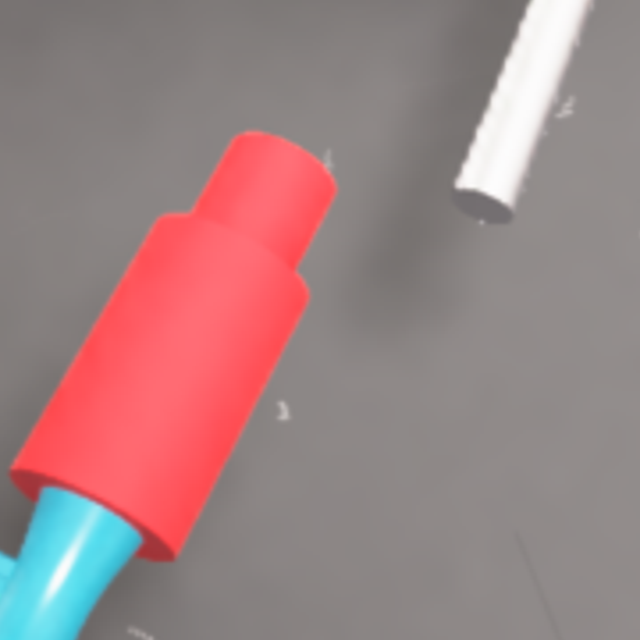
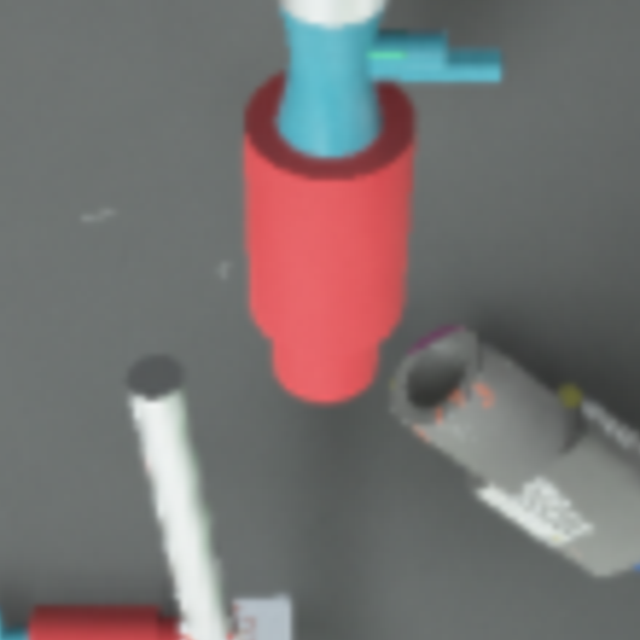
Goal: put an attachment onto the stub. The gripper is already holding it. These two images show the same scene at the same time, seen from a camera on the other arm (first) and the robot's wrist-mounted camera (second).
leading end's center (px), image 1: (285, 165)
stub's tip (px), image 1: (481, 206)
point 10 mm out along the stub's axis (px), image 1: (439, 313)
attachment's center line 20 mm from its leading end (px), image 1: (166, 381)
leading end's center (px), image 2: (325, 362)
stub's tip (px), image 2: (154, 377)
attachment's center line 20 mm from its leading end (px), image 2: (328, 215)
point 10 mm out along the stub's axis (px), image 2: (140, 312)
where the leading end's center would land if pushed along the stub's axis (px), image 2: (327, 377)
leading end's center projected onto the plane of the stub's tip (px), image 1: (297, 140)

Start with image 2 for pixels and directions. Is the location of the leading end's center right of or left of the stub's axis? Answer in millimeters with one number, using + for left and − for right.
-16.4

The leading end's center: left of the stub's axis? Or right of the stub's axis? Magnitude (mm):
16.4 mm right

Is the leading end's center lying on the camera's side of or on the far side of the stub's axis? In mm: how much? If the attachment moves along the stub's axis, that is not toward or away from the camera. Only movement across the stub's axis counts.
3.1 mm to the camera's side

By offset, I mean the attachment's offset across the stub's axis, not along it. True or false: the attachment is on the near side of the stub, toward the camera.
True
